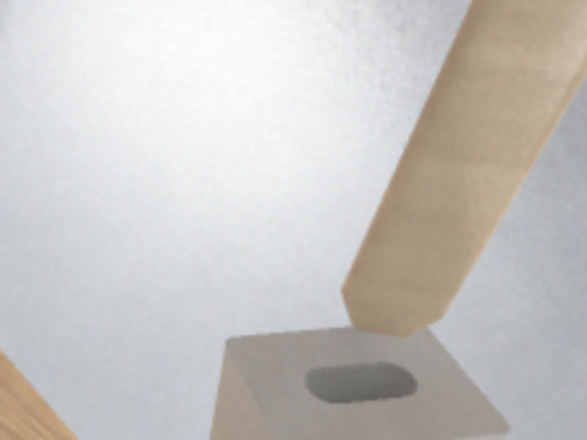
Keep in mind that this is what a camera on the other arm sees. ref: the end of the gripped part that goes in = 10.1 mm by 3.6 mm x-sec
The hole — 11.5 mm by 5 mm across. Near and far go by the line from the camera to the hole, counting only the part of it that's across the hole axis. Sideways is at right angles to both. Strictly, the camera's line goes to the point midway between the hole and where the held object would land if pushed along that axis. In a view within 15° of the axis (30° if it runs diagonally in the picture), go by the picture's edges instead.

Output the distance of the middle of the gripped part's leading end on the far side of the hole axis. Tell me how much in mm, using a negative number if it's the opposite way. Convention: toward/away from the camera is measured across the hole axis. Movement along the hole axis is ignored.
4.9
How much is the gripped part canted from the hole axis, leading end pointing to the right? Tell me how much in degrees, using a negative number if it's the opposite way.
-8
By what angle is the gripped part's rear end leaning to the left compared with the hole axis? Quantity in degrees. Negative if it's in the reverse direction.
-8
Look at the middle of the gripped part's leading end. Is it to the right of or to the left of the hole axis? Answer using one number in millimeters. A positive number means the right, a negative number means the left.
0.4
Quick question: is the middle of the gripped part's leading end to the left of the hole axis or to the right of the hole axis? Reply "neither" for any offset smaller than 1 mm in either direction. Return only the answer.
neither
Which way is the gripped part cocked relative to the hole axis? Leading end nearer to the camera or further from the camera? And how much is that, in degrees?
12° further
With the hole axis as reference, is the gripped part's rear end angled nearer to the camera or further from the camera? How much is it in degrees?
12° nearer
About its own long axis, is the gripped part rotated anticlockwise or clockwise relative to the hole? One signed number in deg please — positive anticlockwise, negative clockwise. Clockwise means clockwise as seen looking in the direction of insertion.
-18
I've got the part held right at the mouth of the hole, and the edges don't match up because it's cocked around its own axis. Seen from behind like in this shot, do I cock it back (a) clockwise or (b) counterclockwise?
b
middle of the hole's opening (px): x=360, y=382
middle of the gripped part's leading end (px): x=380, y=325
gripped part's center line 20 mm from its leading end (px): x=452, y=185
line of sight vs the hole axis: 51°
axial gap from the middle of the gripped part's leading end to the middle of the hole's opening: 3.8 mm
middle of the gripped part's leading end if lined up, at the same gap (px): x=368, y=352
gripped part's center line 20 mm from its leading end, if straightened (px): x=425, y=152
